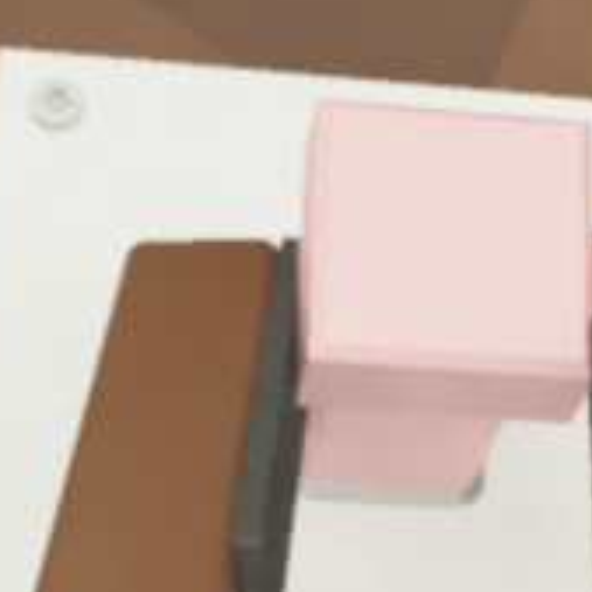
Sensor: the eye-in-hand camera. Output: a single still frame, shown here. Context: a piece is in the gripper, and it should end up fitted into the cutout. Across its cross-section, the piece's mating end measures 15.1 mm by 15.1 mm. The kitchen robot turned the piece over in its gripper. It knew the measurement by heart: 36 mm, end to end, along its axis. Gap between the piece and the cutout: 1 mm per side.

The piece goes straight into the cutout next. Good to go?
Yes. It's lined up and straight, so push it straight in.
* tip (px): (388, 403)
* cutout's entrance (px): (387, 407)
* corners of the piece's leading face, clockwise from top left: (304, 316), (475, 328), (474, 492), (298, 480)
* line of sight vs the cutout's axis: 22 deg
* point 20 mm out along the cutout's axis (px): (423, 318)
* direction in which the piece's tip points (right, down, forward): [-0.17, 0.40, 0.90]
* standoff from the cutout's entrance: 1.0 mm
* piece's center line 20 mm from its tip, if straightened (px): (424, 313)
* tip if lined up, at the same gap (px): (389, 402)
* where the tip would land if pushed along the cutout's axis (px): (387, 407)
